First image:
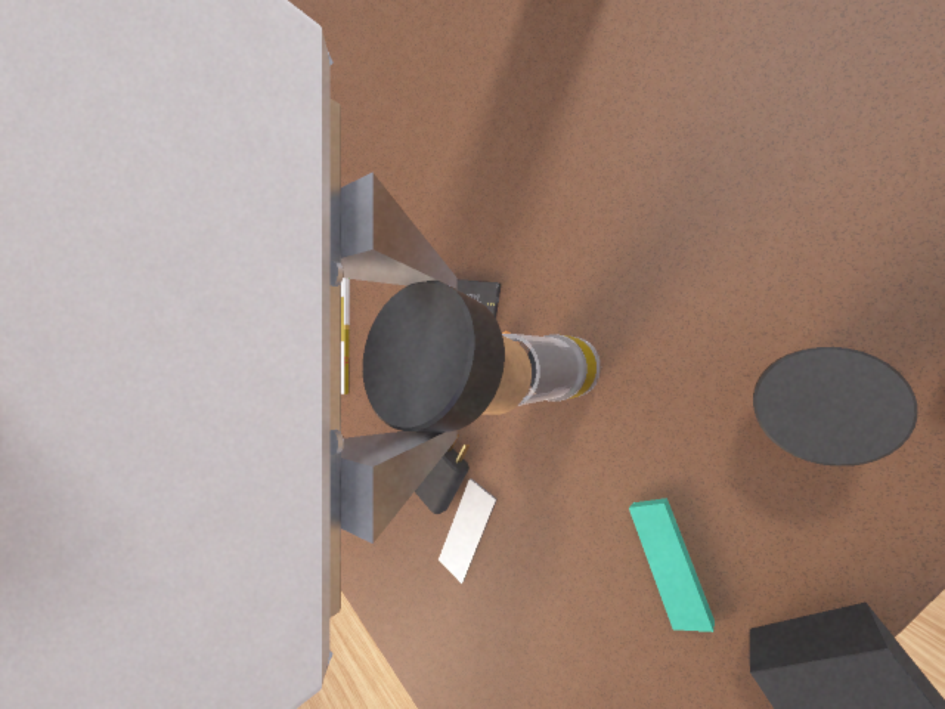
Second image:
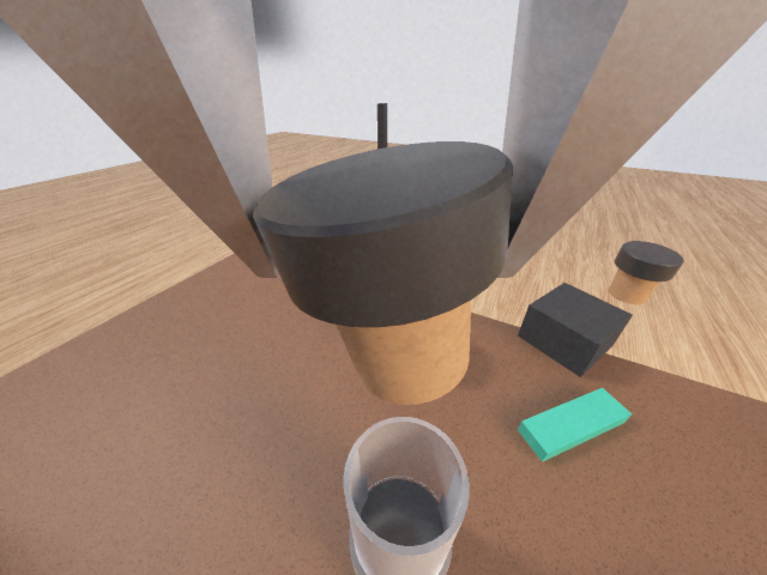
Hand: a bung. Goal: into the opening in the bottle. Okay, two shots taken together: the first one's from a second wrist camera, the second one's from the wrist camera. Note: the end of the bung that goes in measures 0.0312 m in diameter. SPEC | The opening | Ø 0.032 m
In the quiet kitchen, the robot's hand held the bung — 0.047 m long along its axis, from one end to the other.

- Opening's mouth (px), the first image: [506, 370]
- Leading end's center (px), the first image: [496, 375]
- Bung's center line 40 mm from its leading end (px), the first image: [425, 357]
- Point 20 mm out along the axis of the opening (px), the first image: [482, 371]
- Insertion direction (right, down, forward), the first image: [0.60, 0.00, 0.80]
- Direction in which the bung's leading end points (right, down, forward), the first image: [0.58, 0.18, 0.80]
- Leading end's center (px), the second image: [410, 354]
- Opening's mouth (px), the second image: [405, 474]
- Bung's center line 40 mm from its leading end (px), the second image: [383, 209]
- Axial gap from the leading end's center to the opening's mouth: 32.8 mm
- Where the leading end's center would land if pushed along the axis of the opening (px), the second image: [405, 421]
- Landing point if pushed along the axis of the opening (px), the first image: [536, 372]
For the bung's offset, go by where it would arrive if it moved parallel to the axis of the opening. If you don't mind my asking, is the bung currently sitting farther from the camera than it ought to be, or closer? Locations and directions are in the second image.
farther
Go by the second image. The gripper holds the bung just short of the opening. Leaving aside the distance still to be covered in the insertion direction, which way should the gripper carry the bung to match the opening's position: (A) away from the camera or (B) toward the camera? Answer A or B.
B
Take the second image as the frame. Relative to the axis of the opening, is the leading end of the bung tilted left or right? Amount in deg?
Right, 10.1 degrees
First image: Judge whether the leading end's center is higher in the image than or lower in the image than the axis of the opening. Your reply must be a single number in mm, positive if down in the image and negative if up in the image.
+2.1
